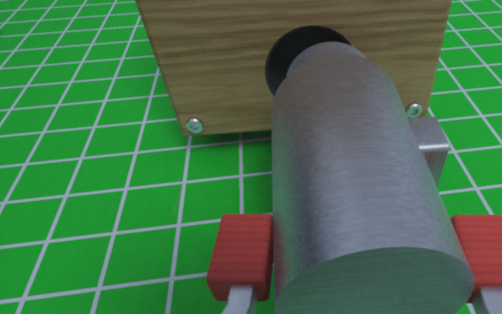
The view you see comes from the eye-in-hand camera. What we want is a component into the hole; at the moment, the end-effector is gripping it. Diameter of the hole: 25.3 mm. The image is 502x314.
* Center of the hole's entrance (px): x=312, y=73
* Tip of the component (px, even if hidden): x=328, y=82
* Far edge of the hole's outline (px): x=319, y=110
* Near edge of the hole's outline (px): x=303, y=29
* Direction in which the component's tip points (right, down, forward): [-0.10, -0.75, 0.66]
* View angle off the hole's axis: 29°
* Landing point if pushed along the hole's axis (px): x=325, y=68
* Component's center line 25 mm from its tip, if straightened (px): x=340, y=139

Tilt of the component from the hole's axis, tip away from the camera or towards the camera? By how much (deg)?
Towards, 1°

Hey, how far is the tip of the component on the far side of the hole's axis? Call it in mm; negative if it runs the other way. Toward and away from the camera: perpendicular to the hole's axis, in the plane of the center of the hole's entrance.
-0.7
